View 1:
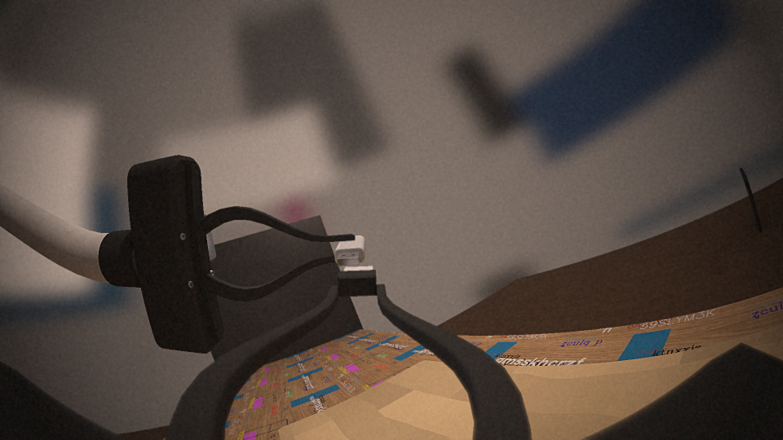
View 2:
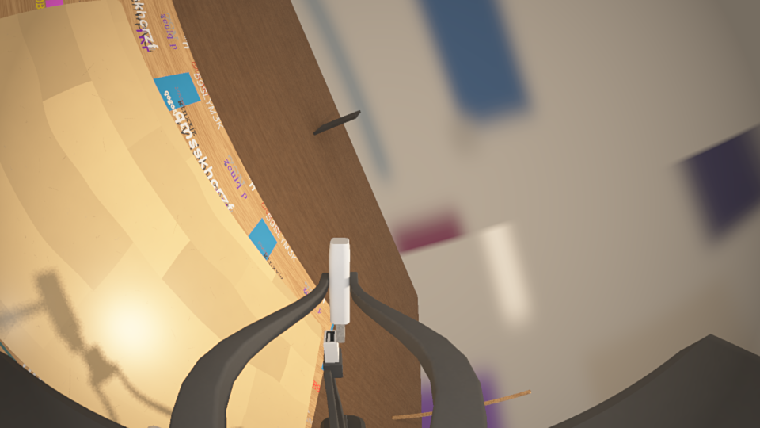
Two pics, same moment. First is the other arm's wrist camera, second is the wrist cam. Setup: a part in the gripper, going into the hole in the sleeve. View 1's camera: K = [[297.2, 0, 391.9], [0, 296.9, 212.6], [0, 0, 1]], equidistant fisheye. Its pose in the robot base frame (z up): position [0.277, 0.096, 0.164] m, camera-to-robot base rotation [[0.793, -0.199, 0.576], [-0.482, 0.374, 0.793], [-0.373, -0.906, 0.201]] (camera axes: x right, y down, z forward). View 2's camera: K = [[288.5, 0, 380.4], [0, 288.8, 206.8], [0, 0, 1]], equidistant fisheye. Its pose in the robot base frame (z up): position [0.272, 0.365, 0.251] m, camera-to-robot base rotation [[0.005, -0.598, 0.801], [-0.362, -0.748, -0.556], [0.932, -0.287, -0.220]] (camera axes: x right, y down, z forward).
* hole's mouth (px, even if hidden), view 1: [359, 273]
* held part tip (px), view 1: [348, 261]
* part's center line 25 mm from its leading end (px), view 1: [350, 250]
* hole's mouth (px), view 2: [330, 336]
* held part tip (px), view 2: [340, 337]
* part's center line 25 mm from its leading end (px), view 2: [339, 294]
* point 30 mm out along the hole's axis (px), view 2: [326, 286]
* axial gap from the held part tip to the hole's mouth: 2.5 mm
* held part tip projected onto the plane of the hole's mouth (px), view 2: [341, 341]
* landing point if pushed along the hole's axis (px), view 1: [347, 262]
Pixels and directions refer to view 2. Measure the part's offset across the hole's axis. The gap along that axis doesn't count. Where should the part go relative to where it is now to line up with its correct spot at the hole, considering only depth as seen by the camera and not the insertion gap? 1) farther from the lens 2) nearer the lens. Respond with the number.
1
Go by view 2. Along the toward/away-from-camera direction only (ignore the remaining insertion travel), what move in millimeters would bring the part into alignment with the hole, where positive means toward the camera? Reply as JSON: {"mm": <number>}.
{"mm": -6.1}
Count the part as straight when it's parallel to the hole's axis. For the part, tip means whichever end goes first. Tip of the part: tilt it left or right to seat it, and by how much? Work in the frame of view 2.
Right by 3°
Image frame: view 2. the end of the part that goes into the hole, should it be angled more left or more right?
right
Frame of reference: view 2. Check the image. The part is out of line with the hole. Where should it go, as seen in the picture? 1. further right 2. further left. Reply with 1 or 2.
2
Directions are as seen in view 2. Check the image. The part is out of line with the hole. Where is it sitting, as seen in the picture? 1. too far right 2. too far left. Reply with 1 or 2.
1
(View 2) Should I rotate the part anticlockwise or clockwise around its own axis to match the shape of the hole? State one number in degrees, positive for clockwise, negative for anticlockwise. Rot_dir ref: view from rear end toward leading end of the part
-2
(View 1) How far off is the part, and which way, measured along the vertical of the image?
5.6 mm toward the top
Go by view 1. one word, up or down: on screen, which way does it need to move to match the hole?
down
